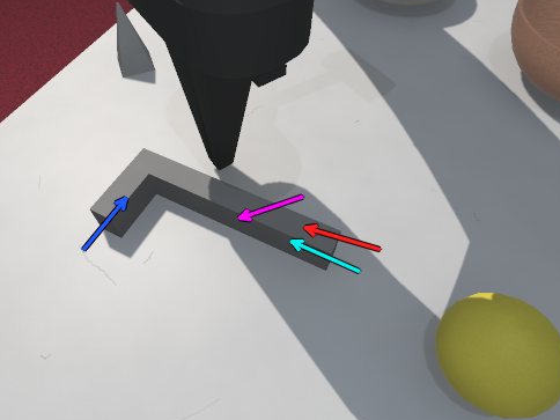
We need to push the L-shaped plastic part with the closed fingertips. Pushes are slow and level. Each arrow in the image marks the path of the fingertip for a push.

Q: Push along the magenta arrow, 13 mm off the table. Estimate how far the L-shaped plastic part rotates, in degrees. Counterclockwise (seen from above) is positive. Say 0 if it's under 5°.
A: -18
